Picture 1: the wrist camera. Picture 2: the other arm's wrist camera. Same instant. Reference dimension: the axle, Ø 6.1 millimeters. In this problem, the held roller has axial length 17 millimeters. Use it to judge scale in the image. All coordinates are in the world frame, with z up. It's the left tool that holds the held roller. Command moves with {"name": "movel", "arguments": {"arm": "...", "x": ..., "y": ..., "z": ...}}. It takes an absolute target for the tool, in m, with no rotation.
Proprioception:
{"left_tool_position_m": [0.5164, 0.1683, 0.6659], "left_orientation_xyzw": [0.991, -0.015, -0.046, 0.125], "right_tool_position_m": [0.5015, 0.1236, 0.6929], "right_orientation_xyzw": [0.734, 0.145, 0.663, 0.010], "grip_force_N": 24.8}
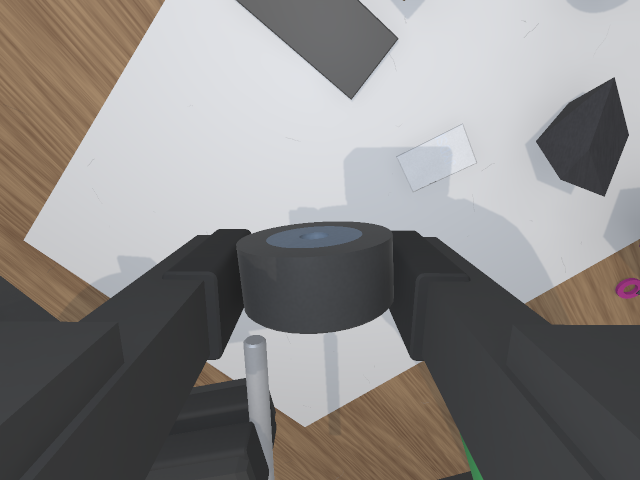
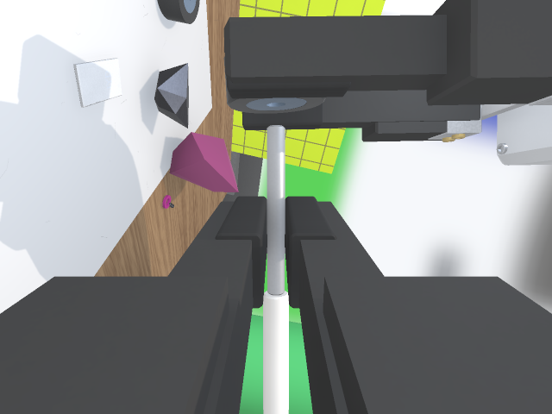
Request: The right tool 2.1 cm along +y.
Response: {"name": "movel", "arguments": {"arm": "right", "x": 0.5015, "y": 0.1446, "z": 0.6929}}
